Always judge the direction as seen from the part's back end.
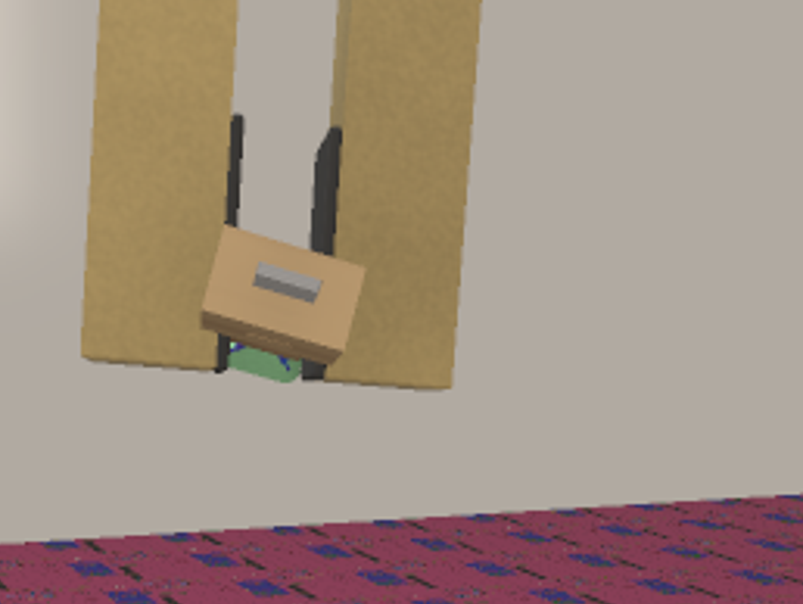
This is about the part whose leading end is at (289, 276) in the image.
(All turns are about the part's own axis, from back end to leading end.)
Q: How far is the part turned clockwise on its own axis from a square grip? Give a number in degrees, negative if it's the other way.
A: -11
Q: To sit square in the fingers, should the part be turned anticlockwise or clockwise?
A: Clockwise
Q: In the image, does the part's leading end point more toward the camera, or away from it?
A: Toward
